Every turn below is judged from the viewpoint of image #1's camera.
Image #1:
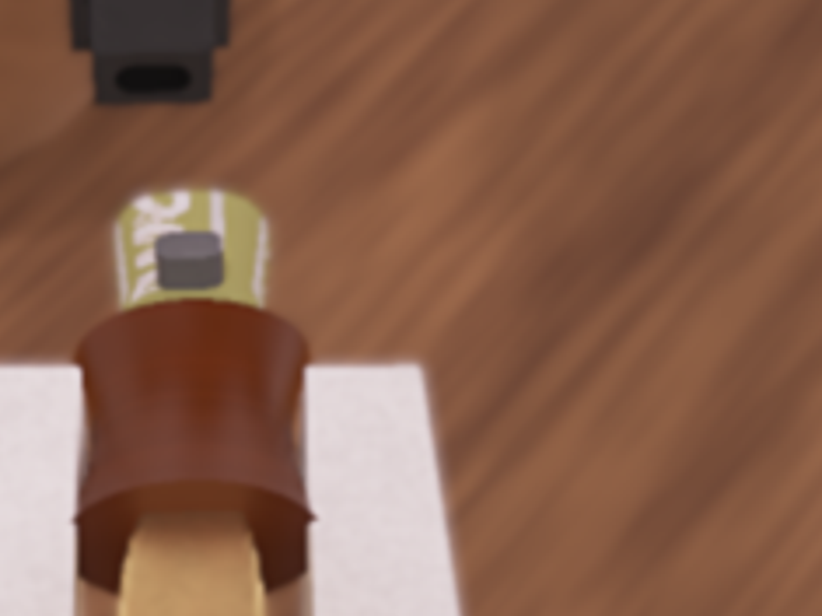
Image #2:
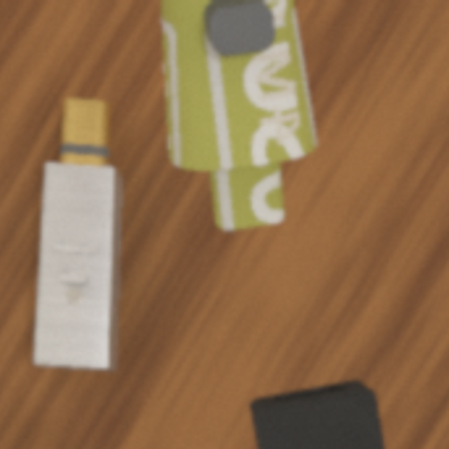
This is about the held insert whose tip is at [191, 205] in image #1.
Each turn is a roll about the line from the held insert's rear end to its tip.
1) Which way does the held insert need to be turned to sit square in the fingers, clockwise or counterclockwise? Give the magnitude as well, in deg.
2.0 degrees clockwise
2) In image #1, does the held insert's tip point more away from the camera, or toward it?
Away
